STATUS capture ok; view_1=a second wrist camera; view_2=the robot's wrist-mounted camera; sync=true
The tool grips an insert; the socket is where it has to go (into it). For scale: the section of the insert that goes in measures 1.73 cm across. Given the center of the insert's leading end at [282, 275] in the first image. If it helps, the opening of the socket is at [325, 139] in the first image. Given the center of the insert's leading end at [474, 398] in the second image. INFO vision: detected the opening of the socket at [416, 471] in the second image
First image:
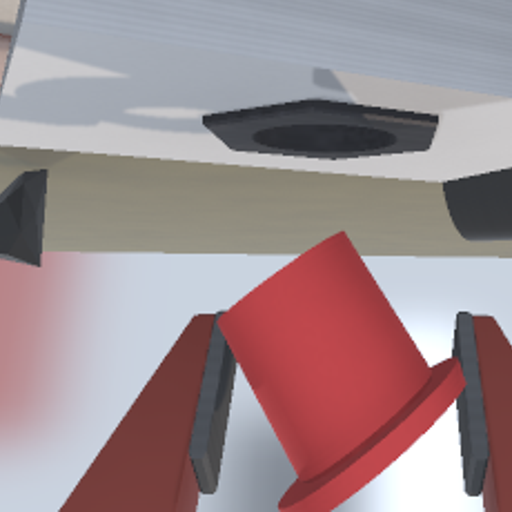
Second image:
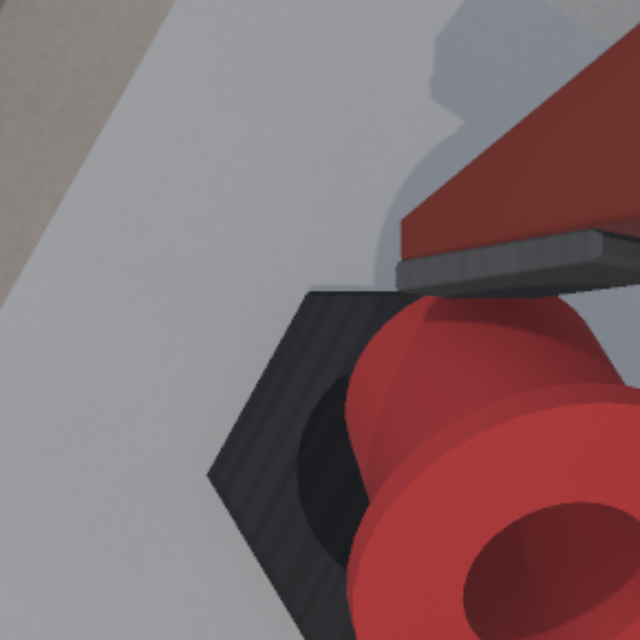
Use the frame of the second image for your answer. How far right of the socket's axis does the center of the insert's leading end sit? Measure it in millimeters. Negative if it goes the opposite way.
0
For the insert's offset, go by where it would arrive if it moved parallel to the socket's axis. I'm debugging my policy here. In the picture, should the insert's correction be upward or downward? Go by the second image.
Downward
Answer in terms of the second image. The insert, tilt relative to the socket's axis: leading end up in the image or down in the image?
up
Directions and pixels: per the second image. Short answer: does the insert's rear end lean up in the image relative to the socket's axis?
no
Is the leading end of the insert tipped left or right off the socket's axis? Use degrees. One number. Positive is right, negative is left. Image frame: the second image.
-0.2
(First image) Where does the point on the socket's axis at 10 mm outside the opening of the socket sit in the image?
[322, 223]
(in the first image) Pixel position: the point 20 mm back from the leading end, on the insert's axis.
[380, 444]
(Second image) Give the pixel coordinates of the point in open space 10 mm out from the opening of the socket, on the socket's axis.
[451, 468]
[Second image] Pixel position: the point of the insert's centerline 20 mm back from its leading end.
[560, 583]
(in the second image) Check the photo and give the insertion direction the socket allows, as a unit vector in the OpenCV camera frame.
[-0.15, 0.00, 0.99]
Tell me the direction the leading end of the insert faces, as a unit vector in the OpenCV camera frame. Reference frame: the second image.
[-0.12, -0.57, 0.81]
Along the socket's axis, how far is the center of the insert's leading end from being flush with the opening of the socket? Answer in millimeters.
16 mm
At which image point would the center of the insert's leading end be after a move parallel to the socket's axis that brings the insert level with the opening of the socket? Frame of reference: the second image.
[415, 413]
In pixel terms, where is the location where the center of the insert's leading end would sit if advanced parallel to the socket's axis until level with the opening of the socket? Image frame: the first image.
[289, 139]
